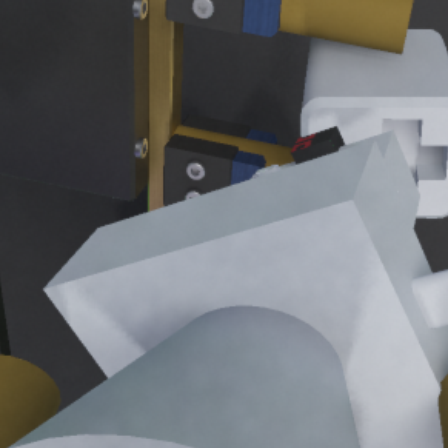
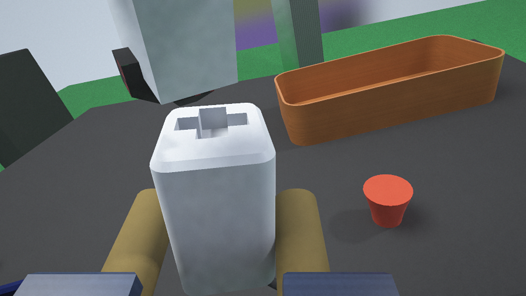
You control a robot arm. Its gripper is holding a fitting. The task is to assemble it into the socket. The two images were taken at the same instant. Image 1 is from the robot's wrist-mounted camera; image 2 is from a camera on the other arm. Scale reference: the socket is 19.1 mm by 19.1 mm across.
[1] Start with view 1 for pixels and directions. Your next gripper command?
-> Swing the fitting's rear end 11° right, pivoting on its tip. Turn it 24° clockwise, as seen from its rear end. Move the fitting 11.1 mm right and 6.1 mm away from the camera. Then guide it straight in.
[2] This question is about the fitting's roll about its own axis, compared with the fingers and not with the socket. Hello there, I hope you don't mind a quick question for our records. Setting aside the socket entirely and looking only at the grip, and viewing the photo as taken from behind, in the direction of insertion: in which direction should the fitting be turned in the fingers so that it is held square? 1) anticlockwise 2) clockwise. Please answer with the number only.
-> 2
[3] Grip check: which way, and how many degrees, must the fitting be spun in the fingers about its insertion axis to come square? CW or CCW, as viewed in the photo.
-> CW 24°
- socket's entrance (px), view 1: [400, 162]
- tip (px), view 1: [343, 167]
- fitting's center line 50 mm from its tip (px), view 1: [268, 341]
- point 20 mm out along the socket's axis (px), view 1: [407, 213]
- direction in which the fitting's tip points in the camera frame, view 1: [0.20, -0.54, 0.82]
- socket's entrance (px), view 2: [212, 121]
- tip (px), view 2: [180, 93]
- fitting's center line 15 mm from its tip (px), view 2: [163, 17]
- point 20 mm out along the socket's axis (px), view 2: [202, 42]
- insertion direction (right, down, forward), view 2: [0.02, 0.86, 0.51]
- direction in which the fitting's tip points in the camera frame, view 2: [0.00, 0.75, 0.66]
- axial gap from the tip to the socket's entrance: 11.9 mm
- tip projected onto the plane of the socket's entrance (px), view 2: [189, 143]
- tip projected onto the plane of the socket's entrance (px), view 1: [343, 139]
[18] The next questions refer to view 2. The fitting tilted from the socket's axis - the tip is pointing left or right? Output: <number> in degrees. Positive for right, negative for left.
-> 1
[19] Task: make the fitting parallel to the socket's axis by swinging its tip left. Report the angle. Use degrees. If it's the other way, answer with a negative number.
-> 1
